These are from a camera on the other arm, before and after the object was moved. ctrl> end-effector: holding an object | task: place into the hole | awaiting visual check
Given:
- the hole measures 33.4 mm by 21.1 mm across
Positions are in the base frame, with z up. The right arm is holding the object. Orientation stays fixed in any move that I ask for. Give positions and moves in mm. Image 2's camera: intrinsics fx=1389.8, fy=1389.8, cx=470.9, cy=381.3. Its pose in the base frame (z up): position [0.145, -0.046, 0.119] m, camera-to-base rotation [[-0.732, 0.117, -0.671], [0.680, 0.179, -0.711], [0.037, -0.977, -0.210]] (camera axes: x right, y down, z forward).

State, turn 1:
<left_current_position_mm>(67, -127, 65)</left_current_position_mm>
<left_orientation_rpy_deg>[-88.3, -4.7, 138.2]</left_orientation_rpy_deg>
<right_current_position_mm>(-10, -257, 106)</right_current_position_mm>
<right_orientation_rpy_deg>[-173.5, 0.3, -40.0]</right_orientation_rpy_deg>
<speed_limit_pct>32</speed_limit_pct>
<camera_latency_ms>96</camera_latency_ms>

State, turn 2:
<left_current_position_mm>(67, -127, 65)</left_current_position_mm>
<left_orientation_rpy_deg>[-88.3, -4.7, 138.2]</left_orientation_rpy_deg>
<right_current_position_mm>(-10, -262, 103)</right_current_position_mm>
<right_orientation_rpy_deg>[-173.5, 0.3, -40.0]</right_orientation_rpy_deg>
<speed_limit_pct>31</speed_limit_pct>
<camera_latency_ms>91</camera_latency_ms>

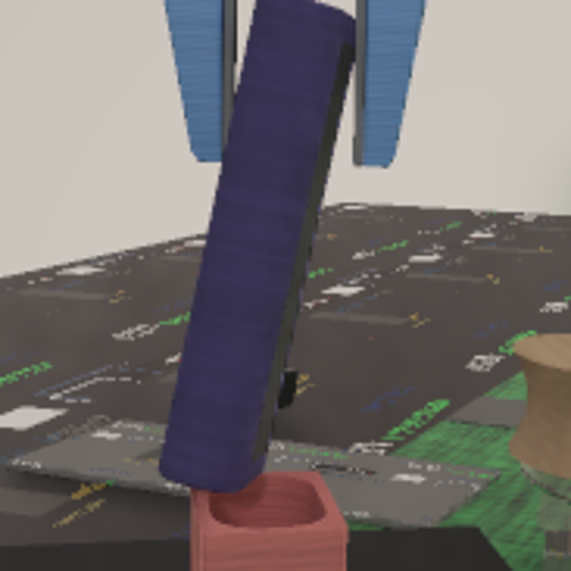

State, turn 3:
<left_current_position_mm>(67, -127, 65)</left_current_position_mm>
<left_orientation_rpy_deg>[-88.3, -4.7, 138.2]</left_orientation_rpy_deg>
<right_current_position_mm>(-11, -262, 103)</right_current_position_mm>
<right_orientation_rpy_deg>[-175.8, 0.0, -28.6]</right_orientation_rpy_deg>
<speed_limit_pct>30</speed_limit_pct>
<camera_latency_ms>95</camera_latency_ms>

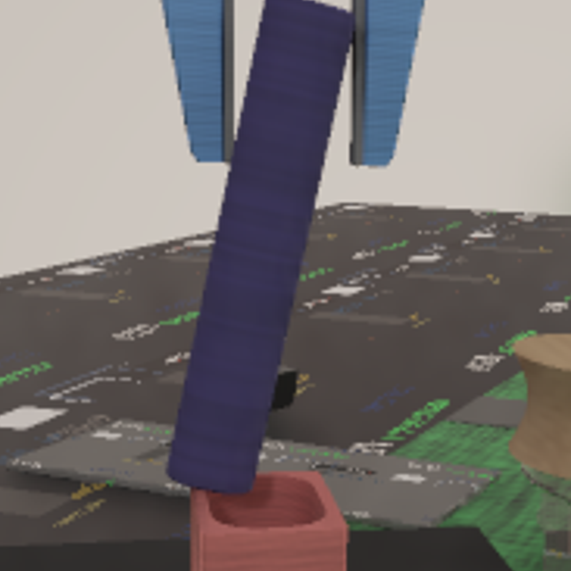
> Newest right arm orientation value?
[-175.8, 0.0, -28.6]
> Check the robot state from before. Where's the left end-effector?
(67, -127, 65)
